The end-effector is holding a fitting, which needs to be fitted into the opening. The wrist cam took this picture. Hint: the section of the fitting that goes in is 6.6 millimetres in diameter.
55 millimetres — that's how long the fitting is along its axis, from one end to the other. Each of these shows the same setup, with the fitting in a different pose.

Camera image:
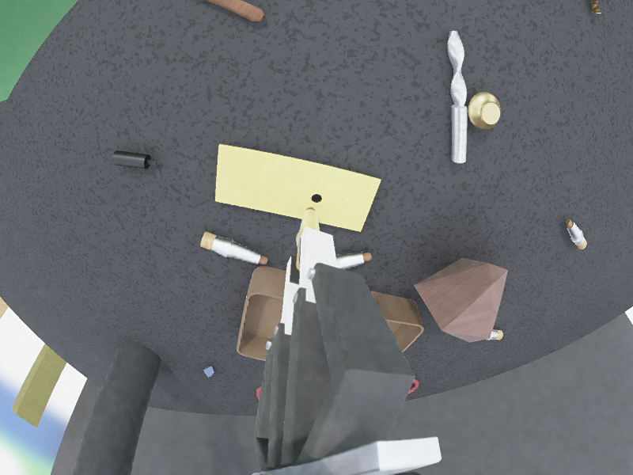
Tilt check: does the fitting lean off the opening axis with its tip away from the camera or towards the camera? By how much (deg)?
3° towards
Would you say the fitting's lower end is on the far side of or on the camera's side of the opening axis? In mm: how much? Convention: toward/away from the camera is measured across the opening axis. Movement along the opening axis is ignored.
7.8 mm to the far side
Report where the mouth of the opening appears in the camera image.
(316,199)
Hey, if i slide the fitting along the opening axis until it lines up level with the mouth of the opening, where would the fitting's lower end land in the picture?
(310,208)

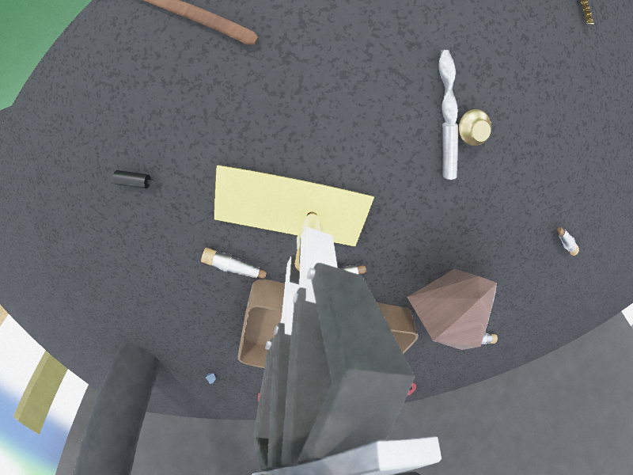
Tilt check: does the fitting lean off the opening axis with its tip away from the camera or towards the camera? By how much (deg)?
2° away
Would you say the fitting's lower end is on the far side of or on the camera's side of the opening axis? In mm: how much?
1.8 mm to the camera's side
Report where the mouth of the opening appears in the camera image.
(312,216)
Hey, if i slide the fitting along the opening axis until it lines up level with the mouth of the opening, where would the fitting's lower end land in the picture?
(312,214)

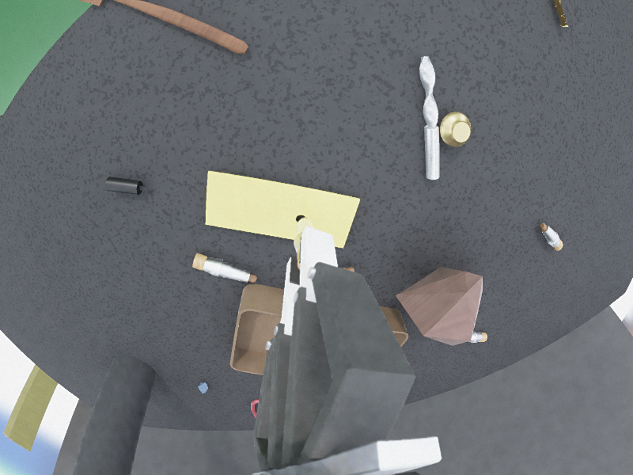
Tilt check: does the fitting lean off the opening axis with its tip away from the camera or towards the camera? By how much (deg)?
4° away
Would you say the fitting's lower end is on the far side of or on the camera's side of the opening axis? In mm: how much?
2.6 mm to the camera's side
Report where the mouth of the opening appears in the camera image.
(300,219)
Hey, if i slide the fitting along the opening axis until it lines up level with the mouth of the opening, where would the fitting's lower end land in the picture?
(304,216)
